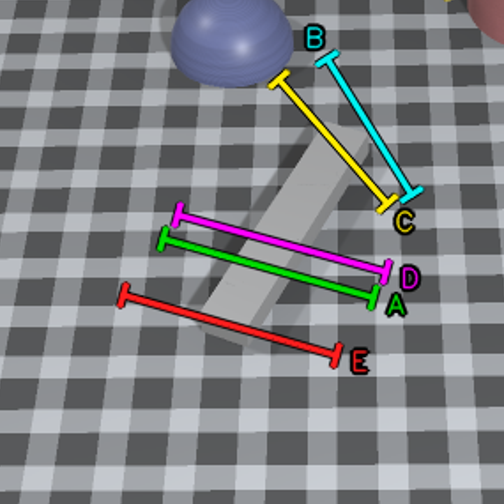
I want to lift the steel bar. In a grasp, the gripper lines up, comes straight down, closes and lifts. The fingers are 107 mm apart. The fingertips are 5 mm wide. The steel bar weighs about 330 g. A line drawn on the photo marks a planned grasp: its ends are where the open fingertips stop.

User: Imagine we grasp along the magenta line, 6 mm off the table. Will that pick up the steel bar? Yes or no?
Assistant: Yes
